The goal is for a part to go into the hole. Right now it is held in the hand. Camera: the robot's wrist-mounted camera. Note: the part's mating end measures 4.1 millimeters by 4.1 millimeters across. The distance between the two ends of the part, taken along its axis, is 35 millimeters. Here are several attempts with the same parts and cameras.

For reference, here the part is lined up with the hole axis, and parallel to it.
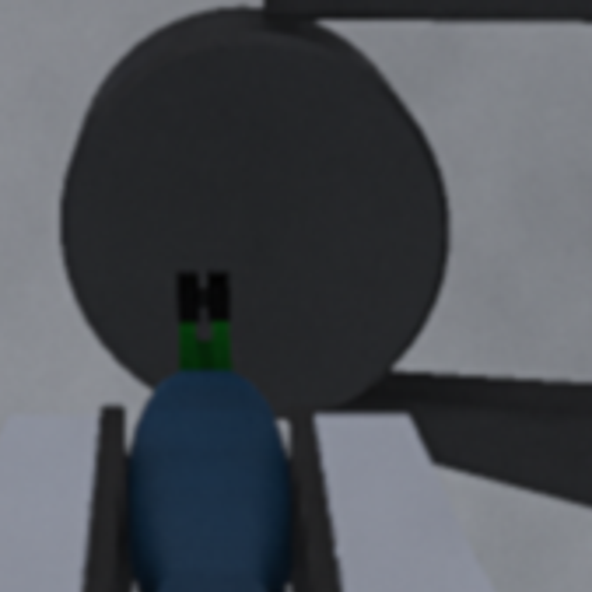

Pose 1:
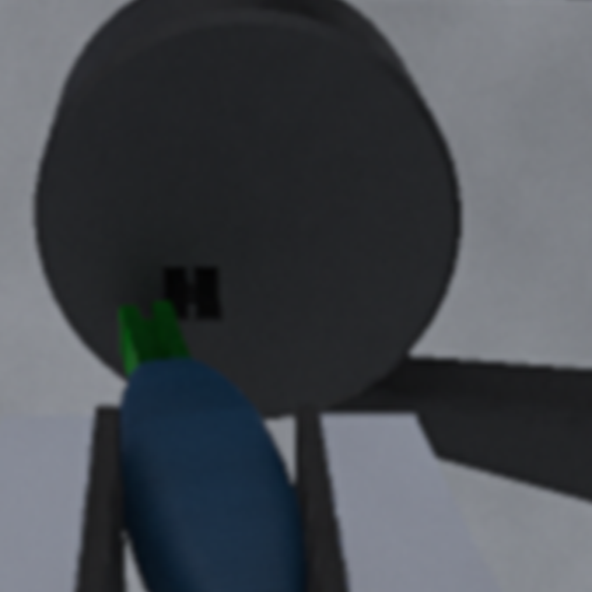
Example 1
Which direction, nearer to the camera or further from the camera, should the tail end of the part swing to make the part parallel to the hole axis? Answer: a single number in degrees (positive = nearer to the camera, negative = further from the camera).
-1
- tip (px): (144, 326)
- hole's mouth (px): (191, 294)
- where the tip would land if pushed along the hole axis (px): (145, 315)

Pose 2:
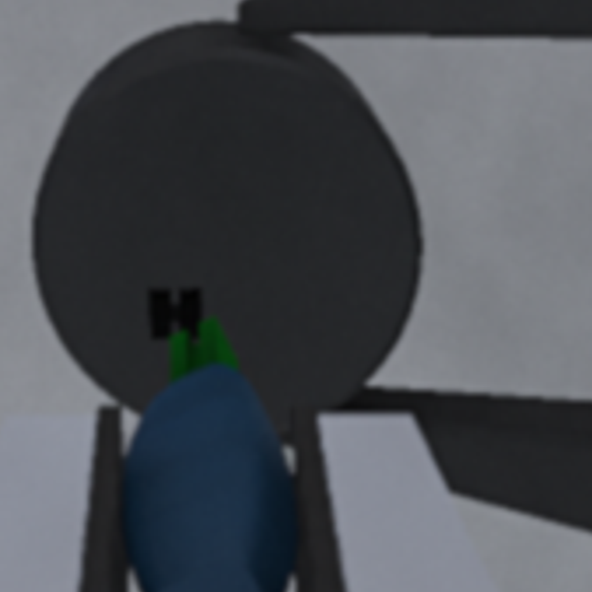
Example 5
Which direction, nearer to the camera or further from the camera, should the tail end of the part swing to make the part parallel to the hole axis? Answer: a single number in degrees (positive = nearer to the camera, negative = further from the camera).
0
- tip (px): (204, 347)
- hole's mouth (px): (175, 314)
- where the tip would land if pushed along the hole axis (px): (203, 300)

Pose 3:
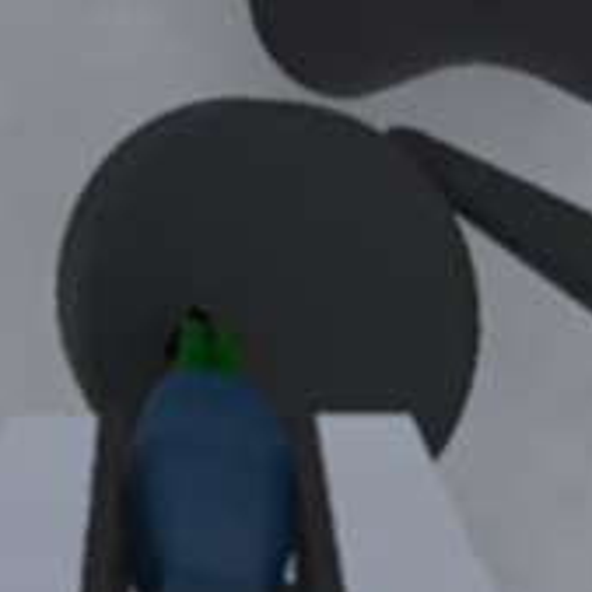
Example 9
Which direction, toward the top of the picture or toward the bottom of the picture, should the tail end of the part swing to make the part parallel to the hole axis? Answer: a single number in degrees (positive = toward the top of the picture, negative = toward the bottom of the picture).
11
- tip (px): (204, 347)
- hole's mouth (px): (199, 346)
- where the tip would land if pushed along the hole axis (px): (202, 344)

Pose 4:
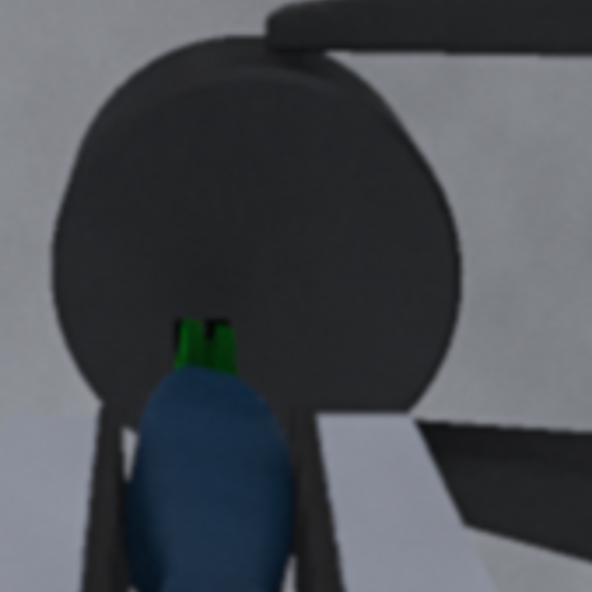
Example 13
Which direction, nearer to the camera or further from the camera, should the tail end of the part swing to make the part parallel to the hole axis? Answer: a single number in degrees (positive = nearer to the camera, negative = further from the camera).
0
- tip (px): (204, 346)
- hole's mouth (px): (202, 347)
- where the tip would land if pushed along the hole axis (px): (203, 323)

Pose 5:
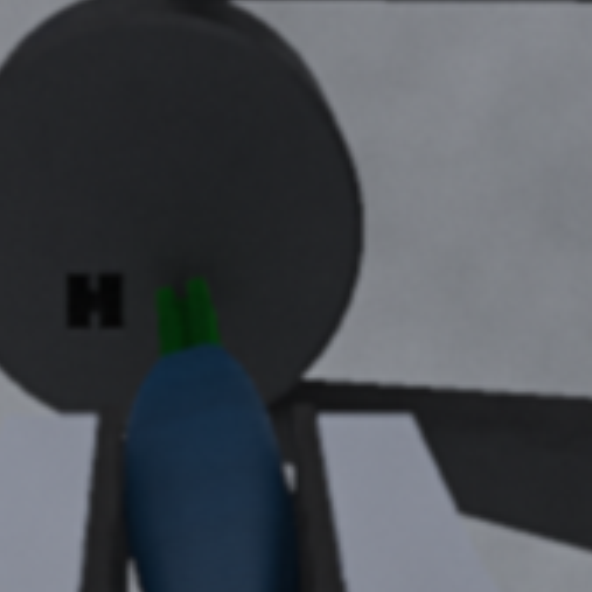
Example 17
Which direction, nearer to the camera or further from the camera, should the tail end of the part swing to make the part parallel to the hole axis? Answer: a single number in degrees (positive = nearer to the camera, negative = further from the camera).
9
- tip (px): (186, 303)
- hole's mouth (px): (94, 302)
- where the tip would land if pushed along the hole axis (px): (186, 301)

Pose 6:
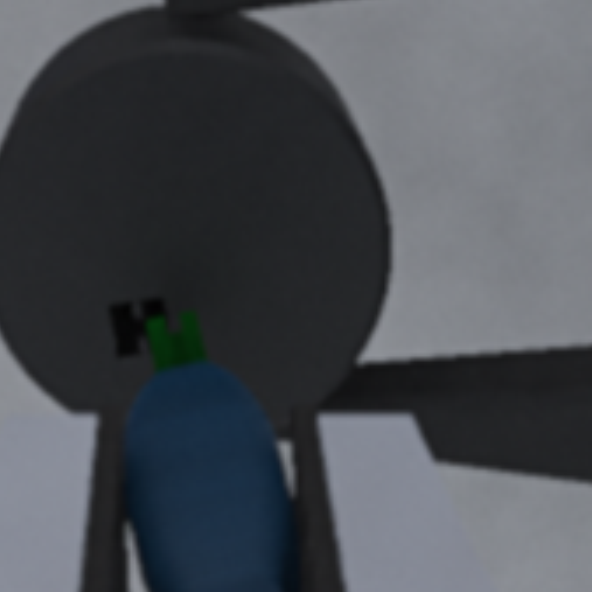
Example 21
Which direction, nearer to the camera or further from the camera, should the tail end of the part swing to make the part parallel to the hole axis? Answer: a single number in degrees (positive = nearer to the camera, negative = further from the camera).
-1
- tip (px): (176, 338)
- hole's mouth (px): (140, 328)
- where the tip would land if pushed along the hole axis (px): (176, 321)

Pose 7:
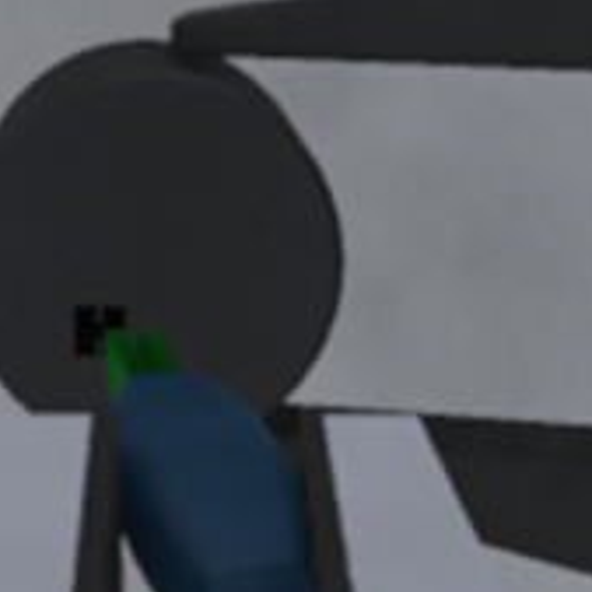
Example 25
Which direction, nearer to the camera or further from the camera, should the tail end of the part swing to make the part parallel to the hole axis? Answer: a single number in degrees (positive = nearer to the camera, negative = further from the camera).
0
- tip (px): (131, 353)
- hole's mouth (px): (99, 332)
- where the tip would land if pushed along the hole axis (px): (127, 300)
